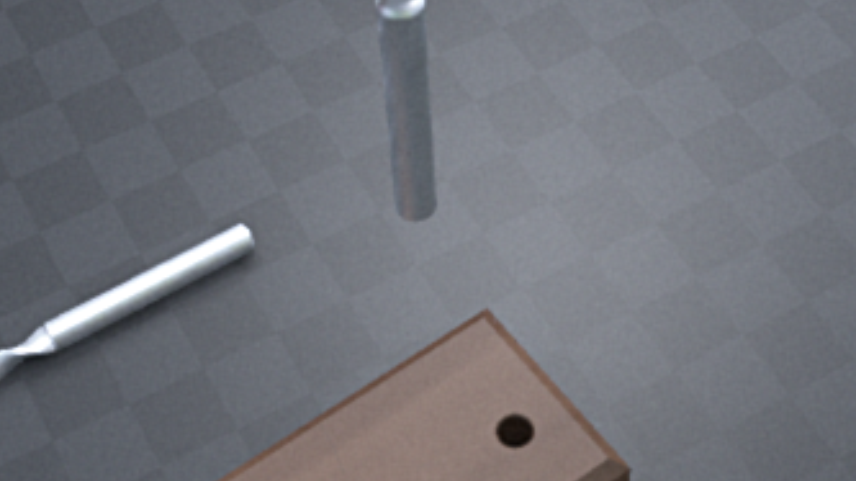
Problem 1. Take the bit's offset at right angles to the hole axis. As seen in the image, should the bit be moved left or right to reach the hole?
Right
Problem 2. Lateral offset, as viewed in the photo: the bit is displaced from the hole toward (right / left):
Left
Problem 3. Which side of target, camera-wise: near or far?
Far.
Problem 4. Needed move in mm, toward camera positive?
5 mm
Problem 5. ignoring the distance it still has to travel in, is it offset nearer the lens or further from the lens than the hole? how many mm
further from the lens, 5 mm
